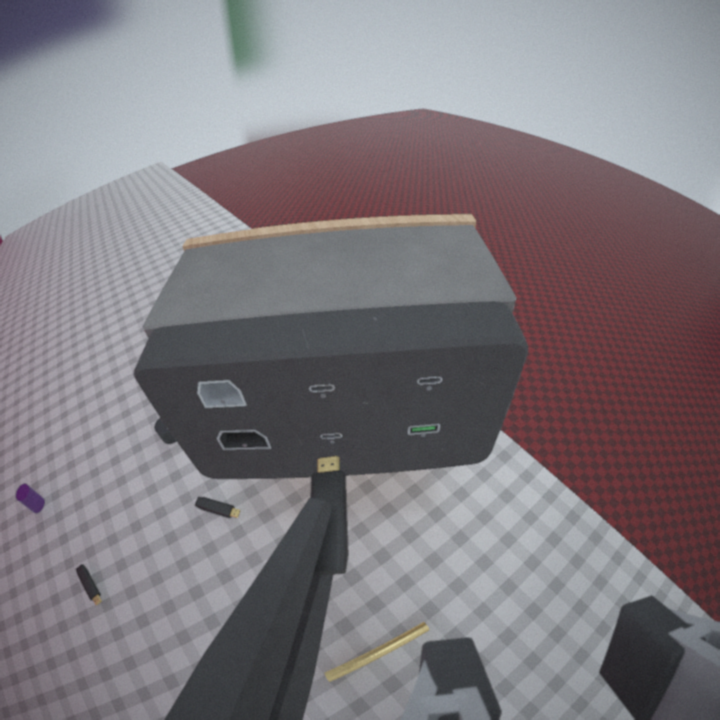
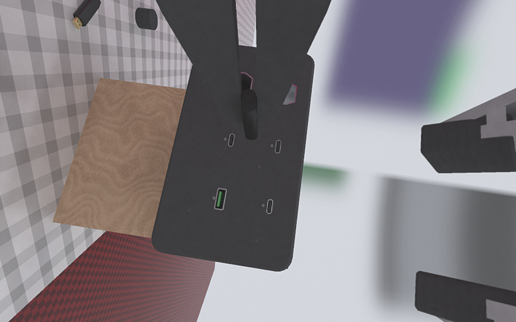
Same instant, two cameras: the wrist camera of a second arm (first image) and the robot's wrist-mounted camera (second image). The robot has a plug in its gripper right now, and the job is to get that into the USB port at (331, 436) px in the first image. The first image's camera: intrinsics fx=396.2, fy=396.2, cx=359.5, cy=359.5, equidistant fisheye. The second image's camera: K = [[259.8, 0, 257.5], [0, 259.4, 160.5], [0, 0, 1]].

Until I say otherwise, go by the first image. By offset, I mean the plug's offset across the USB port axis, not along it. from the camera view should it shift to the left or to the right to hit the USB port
to the right
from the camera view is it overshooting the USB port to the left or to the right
to the left
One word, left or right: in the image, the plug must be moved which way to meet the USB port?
right
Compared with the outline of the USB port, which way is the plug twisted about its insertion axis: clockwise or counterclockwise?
It's twisted counterclockwise.
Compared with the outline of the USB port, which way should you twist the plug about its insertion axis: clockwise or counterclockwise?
Twist it clockwise.
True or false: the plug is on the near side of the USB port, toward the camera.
True
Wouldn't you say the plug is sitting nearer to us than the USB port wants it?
Yes
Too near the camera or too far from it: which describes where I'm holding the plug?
Too near the camera.
